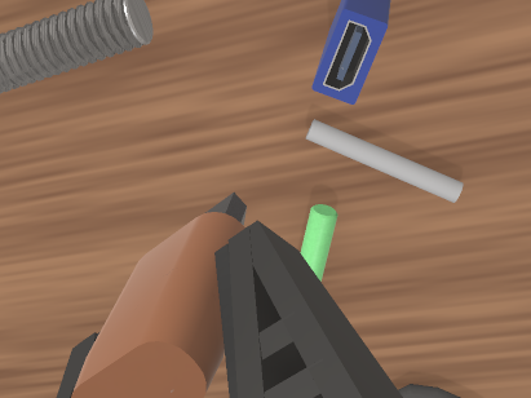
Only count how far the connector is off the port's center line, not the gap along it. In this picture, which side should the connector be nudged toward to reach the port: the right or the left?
It should be nudged toward the right.

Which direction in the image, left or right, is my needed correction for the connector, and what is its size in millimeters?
Right, 13.3 mm

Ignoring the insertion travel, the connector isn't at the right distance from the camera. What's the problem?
It's too far from the camera.

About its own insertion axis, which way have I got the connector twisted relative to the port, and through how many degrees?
Clockwise, through 30 degrees.

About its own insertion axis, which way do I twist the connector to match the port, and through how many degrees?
Counterclockwise, through 30 degrees.
